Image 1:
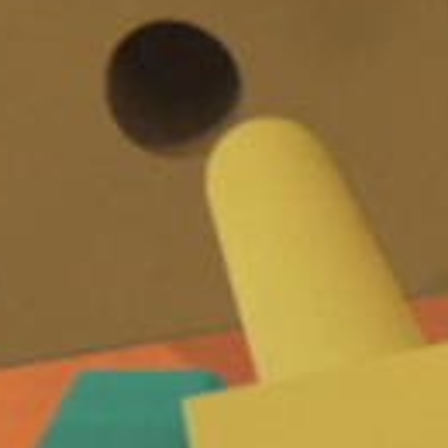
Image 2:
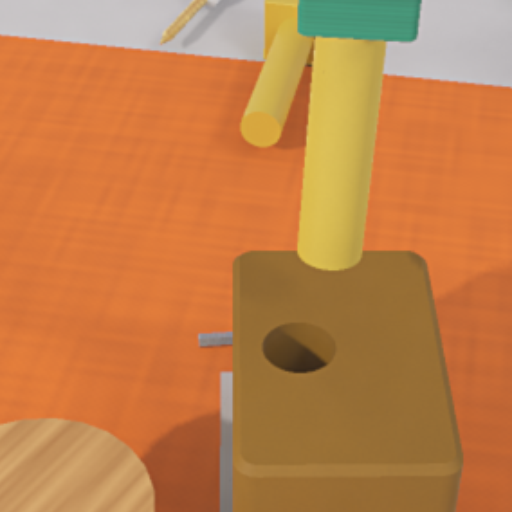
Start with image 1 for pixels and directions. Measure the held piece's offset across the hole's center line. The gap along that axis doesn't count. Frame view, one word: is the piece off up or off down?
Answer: down
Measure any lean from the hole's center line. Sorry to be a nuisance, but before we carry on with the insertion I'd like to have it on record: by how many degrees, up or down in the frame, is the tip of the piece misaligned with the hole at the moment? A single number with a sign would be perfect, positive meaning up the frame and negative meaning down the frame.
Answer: +2°
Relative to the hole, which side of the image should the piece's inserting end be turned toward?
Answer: Right
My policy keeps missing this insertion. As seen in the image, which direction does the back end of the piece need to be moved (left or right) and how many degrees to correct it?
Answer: Left, 5 degrees
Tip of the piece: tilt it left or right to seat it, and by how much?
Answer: Right by 5°
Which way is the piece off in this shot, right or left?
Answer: It's off to the right.
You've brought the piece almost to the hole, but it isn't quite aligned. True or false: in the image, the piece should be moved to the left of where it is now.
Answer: True
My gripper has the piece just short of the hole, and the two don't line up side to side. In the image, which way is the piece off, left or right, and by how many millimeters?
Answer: Right, 9.8 mm
